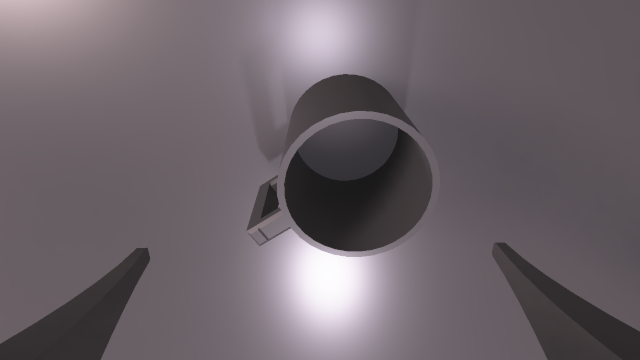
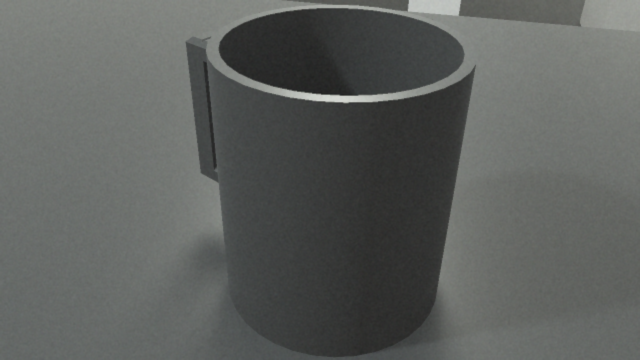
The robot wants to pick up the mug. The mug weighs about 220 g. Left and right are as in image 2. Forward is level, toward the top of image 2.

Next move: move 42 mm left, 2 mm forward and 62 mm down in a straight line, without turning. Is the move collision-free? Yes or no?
Yes
